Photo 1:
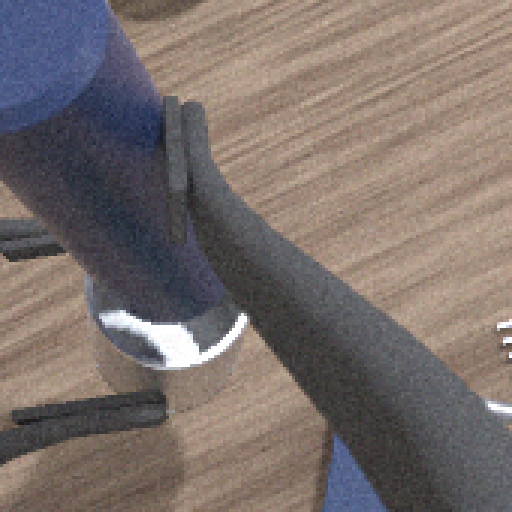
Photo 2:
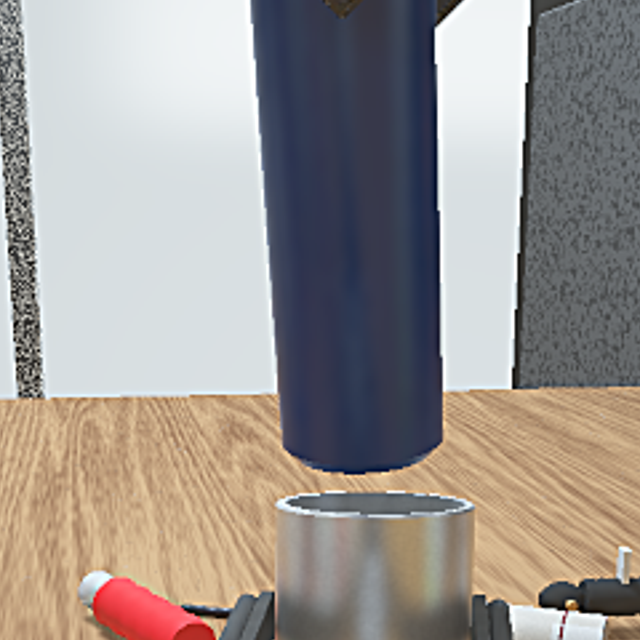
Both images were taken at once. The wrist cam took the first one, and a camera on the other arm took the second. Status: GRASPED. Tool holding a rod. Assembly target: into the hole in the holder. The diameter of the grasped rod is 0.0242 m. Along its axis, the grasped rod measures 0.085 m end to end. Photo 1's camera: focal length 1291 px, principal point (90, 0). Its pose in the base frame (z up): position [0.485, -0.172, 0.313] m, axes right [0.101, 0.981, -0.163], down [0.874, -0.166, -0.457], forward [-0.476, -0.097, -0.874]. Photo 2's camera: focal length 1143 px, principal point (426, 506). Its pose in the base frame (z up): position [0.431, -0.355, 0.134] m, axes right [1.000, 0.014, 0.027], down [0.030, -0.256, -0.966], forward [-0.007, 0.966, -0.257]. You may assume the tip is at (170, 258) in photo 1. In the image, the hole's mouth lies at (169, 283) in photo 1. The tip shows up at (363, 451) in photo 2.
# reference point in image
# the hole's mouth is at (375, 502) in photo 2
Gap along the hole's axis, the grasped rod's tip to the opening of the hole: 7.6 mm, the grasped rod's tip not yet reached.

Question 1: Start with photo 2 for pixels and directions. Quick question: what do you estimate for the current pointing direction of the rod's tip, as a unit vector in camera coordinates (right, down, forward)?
[0.02, 0.93, 0.36]
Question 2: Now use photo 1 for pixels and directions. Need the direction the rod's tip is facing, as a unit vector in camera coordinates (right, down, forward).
[0.28, 0.48, 0.83]
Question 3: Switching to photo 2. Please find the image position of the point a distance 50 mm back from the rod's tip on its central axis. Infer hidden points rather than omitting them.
(347, 98)
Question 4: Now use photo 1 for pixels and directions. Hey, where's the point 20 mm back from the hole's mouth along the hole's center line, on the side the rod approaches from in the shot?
(172, 246)
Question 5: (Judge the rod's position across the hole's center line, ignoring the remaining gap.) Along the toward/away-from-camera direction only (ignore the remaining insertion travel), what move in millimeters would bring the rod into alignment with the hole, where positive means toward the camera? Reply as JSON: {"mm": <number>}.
{"mm": 2}
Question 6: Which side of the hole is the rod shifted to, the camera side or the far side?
The far side, 2 mm.
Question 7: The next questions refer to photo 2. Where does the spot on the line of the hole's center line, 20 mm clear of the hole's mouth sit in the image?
(377, 369)
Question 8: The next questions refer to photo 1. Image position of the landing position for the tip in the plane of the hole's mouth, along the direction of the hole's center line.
(169, 271)
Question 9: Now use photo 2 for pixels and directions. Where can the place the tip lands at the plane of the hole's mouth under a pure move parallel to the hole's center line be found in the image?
(362, 502)
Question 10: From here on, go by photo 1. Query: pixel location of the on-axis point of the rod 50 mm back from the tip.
(88, 146)
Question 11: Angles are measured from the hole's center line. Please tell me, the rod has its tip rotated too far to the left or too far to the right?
Too far to the right.
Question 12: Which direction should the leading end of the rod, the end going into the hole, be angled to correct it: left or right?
left
